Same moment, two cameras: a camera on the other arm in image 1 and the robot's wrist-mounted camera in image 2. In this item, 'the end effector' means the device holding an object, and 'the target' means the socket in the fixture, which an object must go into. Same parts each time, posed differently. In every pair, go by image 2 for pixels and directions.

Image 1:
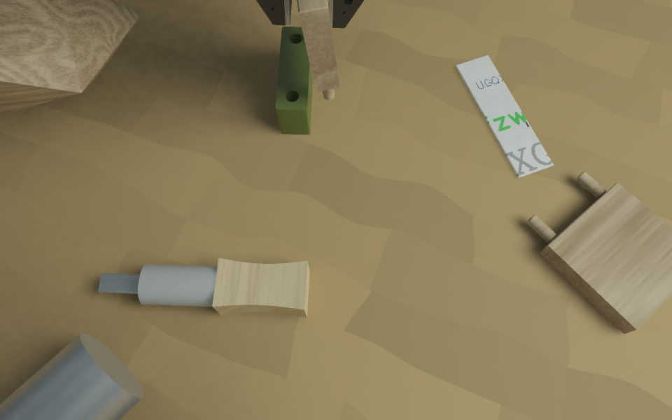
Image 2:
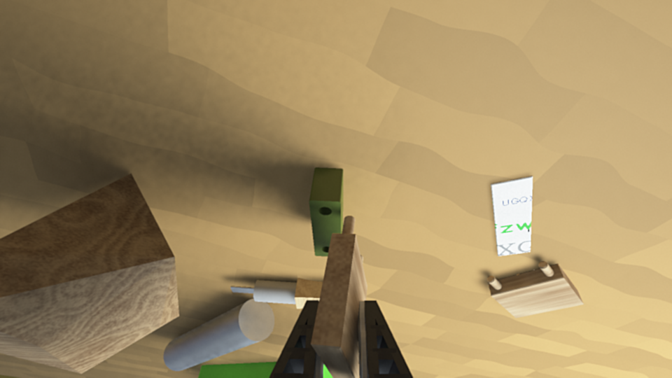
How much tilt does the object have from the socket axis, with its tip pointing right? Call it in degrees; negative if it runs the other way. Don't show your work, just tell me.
4
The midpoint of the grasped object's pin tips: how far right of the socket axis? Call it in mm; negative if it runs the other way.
12
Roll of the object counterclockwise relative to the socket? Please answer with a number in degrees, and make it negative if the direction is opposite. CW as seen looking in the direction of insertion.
9
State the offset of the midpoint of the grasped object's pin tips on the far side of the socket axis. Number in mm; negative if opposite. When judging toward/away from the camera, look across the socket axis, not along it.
1
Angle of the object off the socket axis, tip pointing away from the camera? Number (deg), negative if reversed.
0
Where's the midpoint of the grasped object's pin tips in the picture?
(354, 238)
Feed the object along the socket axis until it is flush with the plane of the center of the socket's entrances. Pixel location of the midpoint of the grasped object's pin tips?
(354, 235)

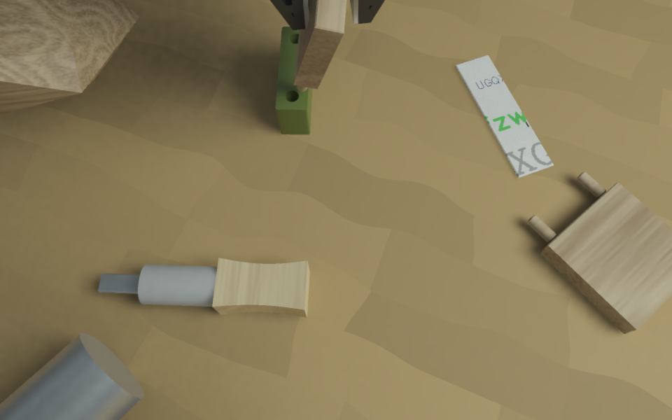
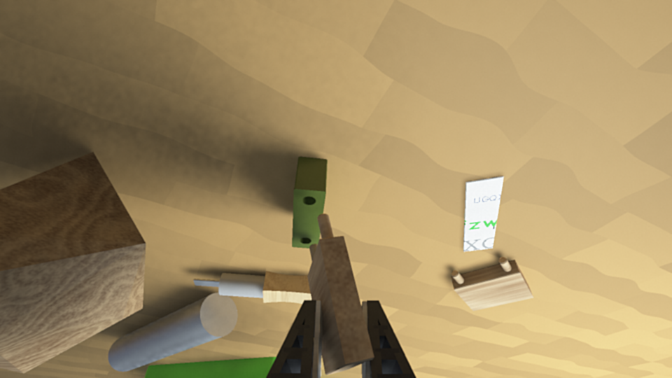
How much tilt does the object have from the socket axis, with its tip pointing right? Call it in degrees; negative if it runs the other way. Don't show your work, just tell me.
-14
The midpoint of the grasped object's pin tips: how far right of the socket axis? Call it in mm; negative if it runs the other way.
4
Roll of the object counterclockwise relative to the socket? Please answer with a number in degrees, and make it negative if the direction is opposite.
-2
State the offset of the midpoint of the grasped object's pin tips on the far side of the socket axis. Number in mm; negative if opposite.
-2
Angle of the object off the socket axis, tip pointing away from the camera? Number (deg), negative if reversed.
-11
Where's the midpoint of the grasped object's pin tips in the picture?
(317, 231)
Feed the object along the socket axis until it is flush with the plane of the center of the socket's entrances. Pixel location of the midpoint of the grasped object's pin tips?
(318, 220)

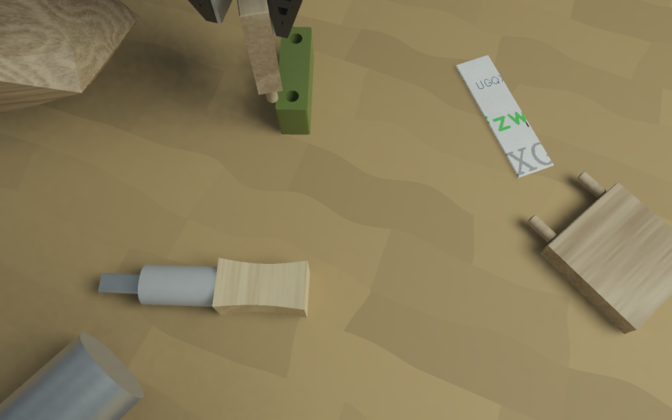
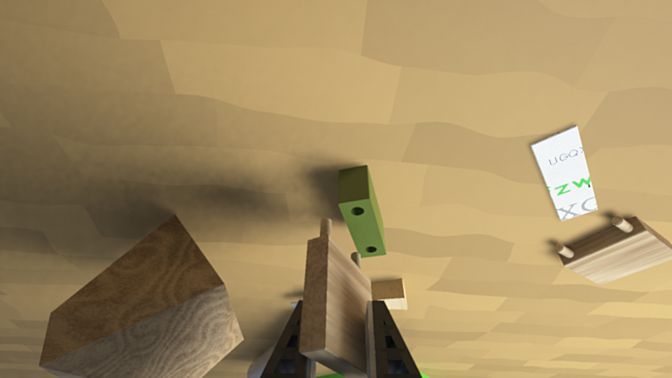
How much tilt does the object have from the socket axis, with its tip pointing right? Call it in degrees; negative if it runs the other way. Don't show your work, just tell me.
0
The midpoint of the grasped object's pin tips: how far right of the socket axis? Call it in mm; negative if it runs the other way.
-9
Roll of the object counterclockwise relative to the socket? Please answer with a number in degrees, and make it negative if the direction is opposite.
12
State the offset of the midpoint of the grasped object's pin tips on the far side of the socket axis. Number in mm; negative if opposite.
4
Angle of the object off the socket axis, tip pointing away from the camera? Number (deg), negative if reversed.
0
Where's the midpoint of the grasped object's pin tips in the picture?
(341, 238)
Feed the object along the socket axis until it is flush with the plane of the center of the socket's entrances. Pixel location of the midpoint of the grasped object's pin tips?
(341, 237)
